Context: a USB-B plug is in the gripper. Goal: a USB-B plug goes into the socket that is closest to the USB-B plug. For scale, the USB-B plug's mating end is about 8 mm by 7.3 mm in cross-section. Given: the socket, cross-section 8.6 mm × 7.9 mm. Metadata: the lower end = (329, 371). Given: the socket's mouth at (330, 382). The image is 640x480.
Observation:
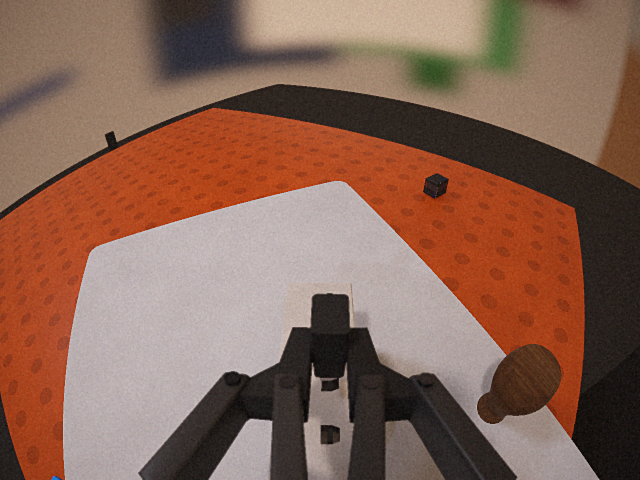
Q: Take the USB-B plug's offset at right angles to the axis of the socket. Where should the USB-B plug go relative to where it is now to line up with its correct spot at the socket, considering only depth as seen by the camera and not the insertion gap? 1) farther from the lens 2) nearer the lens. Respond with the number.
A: 2
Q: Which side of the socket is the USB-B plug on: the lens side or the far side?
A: the far side
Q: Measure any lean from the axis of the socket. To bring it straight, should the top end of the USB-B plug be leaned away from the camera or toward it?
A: Lean it 4.5 degrees away from the camera.
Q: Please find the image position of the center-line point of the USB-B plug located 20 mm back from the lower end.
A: (329, 353)
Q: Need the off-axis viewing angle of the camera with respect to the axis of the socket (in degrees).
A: 22.3°
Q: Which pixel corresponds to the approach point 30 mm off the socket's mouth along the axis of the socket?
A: (330, 351)
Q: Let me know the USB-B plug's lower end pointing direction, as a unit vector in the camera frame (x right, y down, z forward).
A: [0.02, 0.71, 0.70]
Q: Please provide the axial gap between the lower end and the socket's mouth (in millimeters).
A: 9 mm
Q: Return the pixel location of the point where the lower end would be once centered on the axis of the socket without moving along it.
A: (330, 374)
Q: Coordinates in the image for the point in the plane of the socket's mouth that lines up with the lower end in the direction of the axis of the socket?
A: (328, 380)
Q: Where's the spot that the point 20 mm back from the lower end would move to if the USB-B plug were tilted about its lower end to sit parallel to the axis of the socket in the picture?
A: (329, 349)
